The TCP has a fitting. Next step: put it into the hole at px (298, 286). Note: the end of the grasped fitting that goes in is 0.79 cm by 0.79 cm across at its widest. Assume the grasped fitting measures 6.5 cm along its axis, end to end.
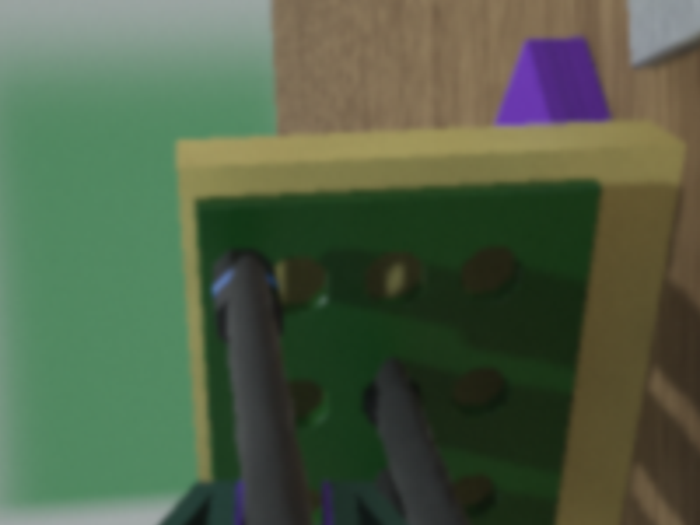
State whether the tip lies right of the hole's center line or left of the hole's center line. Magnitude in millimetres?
left, 6.8 mm
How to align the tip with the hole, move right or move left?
right
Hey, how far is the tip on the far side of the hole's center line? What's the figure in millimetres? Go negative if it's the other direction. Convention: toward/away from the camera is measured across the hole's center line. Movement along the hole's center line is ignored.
-6.5
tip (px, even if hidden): (243, 275)
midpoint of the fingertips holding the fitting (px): (283, 509)
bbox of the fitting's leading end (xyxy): [214, 248, 272, 301]
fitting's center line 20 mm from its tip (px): (254, 351)
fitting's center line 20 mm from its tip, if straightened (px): (254, 351)
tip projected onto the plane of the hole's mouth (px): (240, 253)
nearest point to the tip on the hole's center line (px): (304, 308)
